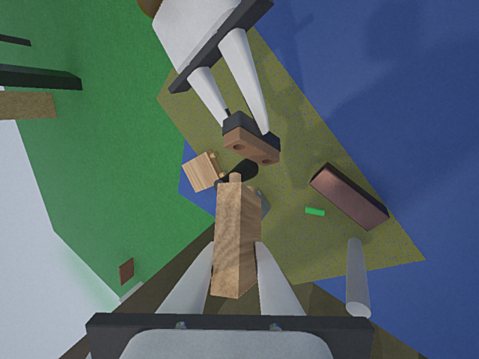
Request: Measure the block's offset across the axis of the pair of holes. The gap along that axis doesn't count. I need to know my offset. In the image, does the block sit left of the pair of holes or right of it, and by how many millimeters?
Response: Left of it, 9.4 mm
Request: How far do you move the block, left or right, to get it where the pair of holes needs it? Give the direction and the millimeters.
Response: 9.4 mm right
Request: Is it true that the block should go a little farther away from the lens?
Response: No
